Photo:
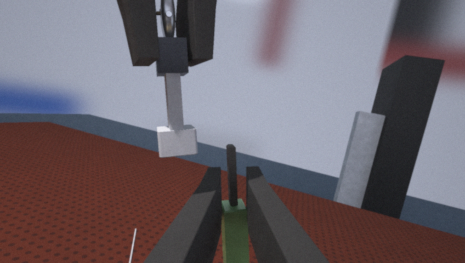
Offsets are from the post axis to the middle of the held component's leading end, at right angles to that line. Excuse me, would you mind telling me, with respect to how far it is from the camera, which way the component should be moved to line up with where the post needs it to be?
Farther from the camera

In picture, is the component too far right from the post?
No

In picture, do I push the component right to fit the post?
Yes
